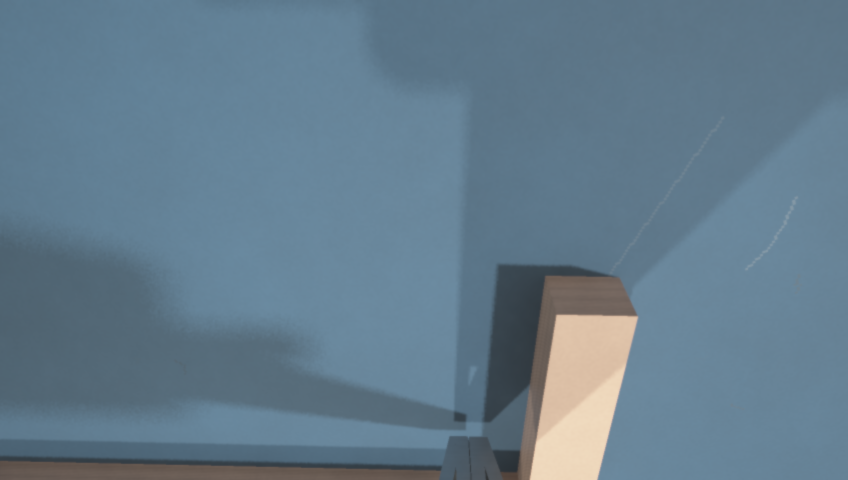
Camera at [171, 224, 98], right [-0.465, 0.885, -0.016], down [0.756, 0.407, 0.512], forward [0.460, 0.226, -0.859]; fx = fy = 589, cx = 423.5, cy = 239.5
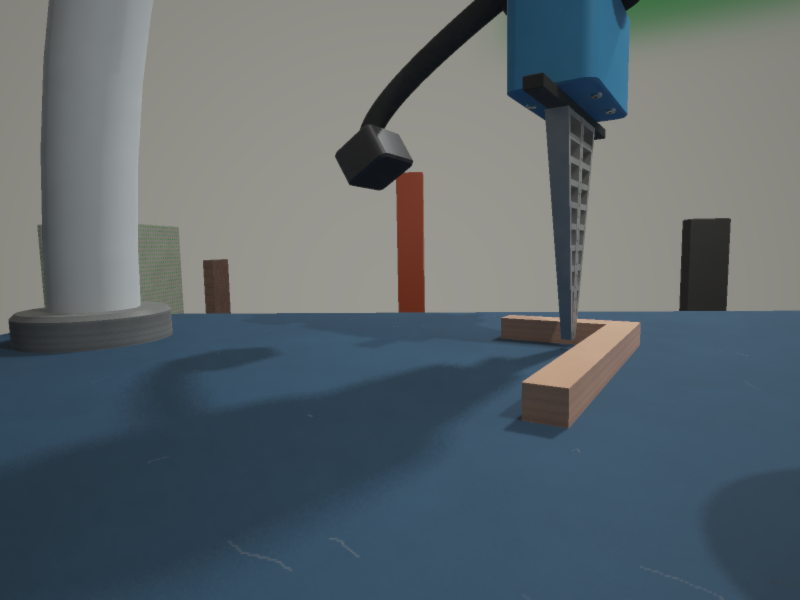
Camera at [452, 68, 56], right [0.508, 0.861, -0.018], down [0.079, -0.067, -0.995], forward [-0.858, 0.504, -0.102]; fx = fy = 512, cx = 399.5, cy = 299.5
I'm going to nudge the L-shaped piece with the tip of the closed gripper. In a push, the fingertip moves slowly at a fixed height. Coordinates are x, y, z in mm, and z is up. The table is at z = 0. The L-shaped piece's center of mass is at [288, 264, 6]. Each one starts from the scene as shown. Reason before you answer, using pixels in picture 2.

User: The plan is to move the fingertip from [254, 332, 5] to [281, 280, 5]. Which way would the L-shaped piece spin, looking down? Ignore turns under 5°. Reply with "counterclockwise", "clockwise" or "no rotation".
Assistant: Center of mass: [582, 348]
Path: [613, 327] to [591, 344]
The line of the push goes through the center of mass.
That leaves almost no lever to turn it.
Answer: no rotation

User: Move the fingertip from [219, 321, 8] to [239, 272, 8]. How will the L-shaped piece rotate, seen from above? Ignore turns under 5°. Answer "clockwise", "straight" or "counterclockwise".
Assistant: Center of mass: [582, 348]
Path: [554, 318] to [521, 330]
Looking along the push, its line passes 43 mm right of the center of mass.
Pushing on the right turns it counterclockwise.
Answer: counterclockwise
